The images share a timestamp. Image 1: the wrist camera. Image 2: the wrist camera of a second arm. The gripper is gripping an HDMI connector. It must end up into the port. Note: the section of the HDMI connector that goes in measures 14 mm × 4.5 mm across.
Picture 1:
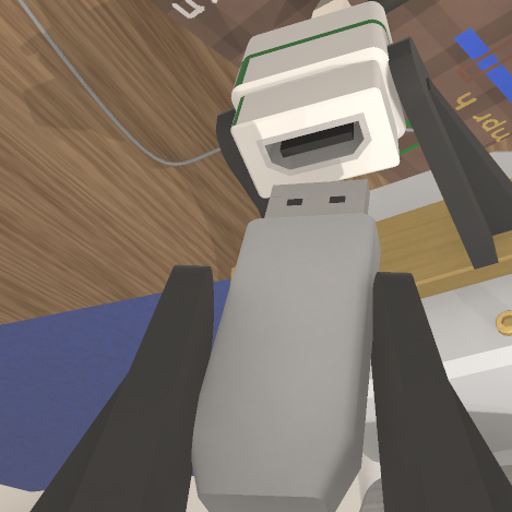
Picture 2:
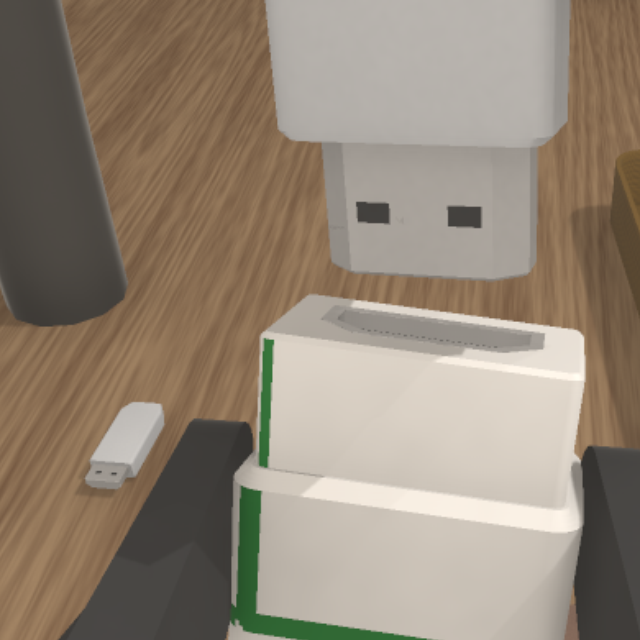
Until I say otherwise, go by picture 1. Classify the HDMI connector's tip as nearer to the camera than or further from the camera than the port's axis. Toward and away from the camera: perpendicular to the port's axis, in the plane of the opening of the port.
Further

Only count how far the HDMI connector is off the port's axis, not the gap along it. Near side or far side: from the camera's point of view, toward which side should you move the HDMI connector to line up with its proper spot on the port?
Near side

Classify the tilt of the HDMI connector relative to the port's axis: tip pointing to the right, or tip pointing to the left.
Right

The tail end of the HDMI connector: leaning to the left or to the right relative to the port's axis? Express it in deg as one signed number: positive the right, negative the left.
-4.0

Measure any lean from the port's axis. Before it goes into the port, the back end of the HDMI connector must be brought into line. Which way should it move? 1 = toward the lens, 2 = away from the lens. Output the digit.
1

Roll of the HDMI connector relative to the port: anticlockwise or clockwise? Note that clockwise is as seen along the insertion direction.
Clockwise

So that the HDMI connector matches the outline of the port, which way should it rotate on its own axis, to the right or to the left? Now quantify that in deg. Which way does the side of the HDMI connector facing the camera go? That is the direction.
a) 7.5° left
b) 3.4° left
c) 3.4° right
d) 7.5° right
a
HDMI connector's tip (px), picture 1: [322, 192]
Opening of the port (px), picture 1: [316, 147]
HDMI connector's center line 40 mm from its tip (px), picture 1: [277, 439]
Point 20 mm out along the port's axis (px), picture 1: [308, 227]
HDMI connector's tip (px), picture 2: [430, 268]
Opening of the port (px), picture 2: [433, 330]
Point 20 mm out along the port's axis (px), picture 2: [462, 45]
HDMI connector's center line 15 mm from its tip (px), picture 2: [421, 34]
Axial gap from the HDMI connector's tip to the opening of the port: 5.5 mm
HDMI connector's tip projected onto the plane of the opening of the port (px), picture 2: [422, 345]
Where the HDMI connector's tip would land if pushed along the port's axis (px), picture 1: [324, 172]

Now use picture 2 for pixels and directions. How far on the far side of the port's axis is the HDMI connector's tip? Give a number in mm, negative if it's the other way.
-4.4

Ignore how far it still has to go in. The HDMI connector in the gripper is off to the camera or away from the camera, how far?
To the camera, 4.4 mm.

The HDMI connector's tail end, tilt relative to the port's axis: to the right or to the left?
Left

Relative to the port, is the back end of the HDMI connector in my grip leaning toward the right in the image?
No

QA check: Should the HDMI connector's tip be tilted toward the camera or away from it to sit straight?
The tip should be tilted 5.5° toward the camera.

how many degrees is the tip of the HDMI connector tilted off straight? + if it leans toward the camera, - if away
-5.5°
